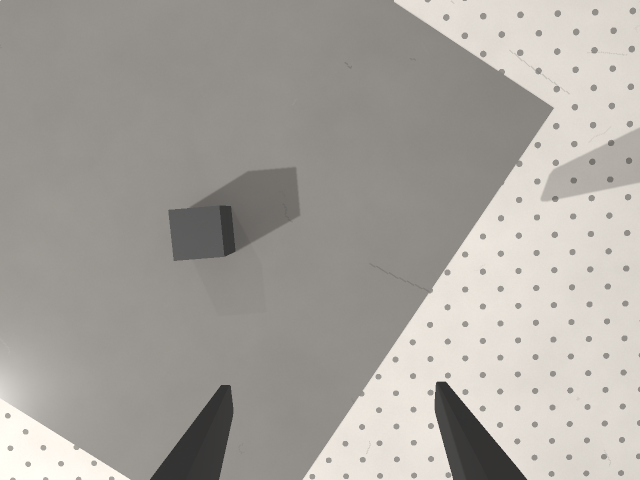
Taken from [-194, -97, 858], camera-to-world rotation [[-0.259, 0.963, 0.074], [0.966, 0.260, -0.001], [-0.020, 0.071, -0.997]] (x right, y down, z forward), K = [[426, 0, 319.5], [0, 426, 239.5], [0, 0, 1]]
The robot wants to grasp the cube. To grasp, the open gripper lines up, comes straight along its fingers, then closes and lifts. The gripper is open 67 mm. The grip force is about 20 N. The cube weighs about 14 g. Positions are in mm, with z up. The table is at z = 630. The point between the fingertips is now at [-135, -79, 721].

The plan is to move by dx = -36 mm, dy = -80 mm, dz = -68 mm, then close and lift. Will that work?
Yes

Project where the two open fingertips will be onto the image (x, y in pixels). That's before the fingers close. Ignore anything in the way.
[122, 224] and [260, 220]
